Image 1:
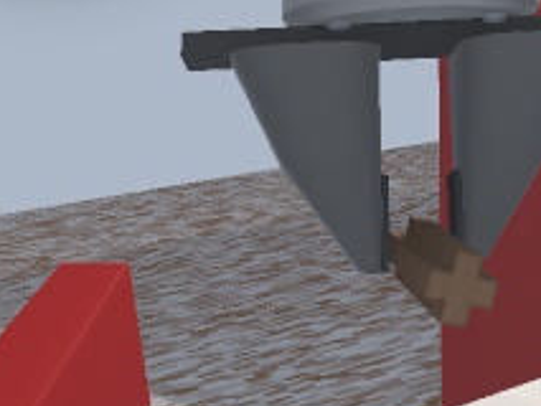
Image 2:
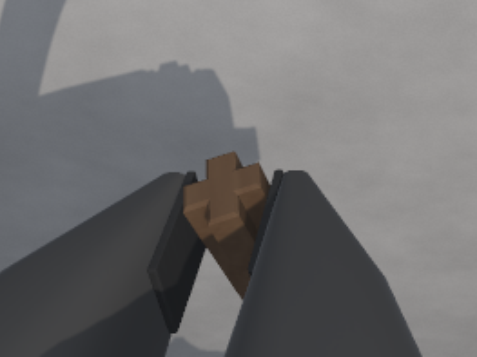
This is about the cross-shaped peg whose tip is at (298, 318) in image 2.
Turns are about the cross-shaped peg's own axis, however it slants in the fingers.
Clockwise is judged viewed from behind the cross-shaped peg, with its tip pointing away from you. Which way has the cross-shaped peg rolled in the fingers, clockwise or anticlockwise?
anticlockwise
